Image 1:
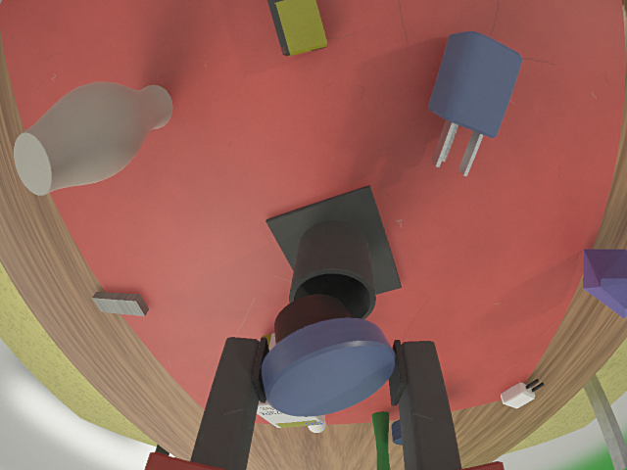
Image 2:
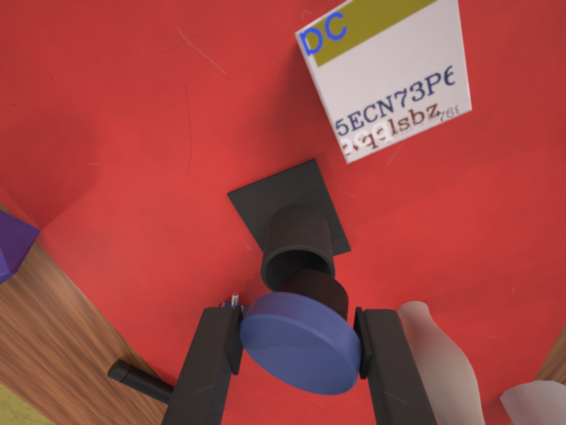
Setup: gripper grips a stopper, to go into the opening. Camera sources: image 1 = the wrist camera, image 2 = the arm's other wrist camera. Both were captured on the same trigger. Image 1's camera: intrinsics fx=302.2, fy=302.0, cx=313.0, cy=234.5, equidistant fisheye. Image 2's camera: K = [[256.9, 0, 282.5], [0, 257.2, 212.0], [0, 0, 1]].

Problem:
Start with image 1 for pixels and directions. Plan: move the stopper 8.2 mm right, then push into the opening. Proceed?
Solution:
Not yet. Swing the stopper's rear end 19° left, pivoting on its leading end. Then make that move, and push it straight in.
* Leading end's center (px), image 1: (310, 321)
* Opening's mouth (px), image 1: (332, 302)
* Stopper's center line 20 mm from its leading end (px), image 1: (325, 362)
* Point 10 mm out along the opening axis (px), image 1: (331, 321)
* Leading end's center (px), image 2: (316, 293)
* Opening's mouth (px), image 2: (297, 275)
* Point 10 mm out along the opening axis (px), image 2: (297, 291)
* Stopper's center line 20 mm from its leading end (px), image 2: (301, 333)
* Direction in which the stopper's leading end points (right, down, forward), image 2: [0.37, -0.53, 0.76]
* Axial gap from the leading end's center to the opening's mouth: 10.8 mm
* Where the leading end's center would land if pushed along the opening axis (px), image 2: (314, 275)
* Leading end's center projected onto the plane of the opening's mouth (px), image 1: (312, 301)
